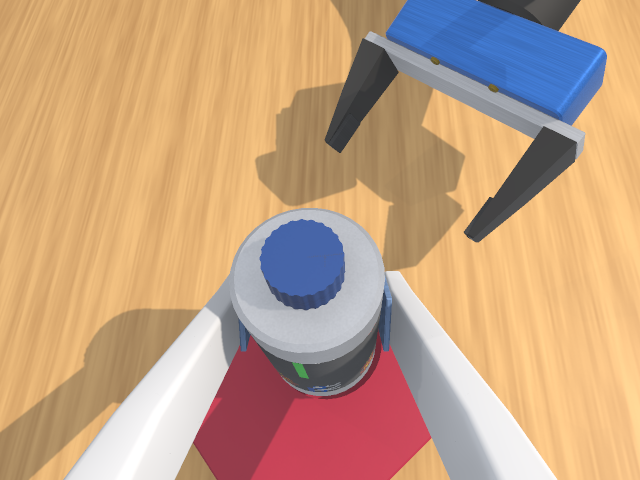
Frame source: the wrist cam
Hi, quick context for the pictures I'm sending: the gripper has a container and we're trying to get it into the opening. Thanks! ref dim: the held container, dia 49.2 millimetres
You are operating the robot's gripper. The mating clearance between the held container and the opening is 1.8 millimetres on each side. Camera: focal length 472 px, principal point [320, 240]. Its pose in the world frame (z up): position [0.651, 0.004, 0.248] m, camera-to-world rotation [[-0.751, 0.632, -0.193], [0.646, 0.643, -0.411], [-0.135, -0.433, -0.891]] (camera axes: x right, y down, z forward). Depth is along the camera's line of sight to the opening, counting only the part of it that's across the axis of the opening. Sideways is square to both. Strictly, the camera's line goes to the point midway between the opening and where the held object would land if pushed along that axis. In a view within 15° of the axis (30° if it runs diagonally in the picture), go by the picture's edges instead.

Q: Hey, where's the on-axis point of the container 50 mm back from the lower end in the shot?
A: [314, 307]
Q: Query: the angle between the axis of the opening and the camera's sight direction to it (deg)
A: 15°
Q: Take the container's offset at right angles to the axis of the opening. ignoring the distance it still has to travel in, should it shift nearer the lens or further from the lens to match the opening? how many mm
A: further from the lens, 0.9 mm
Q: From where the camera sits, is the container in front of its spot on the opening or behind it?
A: in front
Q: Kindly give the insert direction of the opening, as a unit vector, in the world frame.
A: [0.00, 0.00, -1.00]
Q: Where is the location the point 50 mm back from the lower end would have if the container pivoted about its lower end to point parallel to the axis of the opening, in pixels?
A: [305, 310]
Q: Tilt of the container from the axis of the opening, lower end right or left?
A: left
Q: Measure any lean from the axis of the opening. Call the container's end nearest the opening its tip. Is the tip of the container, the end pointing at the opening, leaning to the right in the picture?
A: No
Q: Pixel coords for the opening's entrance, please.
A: [326, 341]
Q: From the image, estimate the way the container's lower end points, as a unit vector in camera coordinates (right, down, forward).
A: [0.07, 0.45, 0.89]
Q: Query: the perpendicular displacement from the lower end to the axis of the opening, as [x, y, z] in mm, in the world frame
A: [-1.8, -0.5, 0.0]
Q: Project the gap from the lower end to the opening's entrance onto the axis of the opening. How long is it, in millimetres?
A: 6.1 mm
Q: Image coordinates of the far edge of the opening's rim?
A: [302, 296]
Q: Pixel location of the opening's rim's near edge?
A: [353, 392]
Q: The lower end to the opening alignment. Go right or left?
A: right
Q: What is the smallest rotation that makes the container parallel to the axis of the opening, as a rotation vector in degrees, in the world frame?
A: [2, 4, 0]
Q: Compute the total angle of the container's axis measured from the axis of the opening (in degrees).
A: 4°
